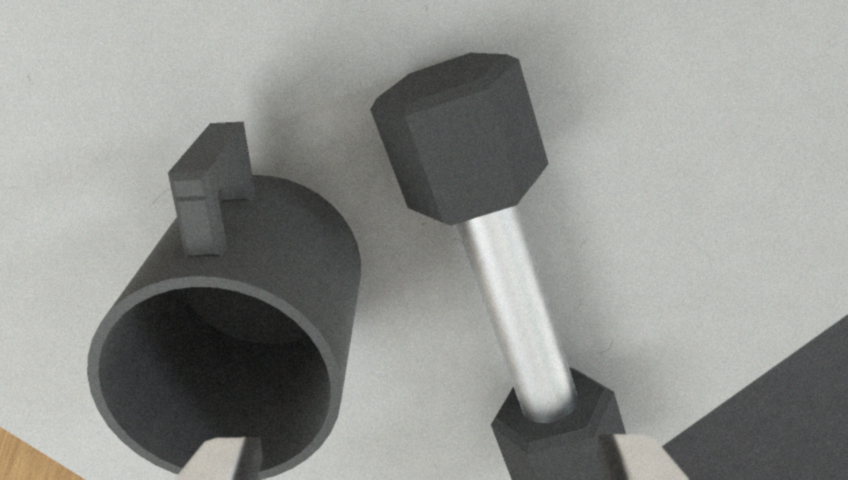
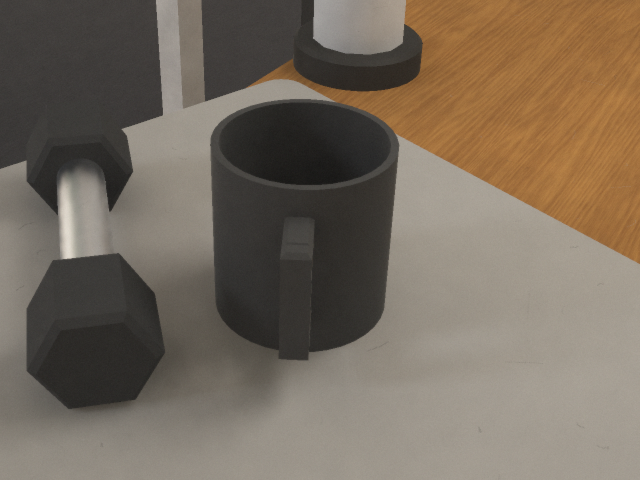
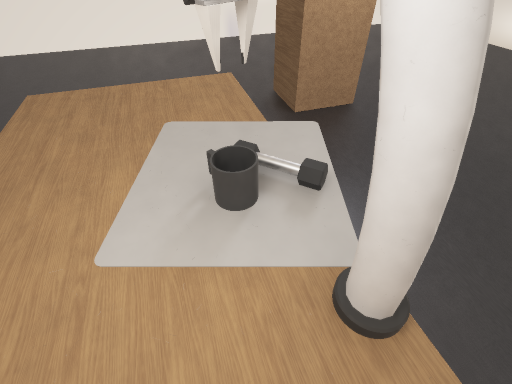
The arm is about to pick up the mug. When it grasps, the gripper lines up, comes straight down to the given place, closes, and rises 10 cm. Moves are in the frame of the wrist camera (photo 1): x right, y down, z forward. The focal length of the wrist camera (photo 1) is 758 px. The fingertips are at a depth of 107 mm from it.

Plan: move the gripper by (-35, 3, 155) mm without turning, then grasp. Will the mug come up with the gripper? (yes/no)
yes
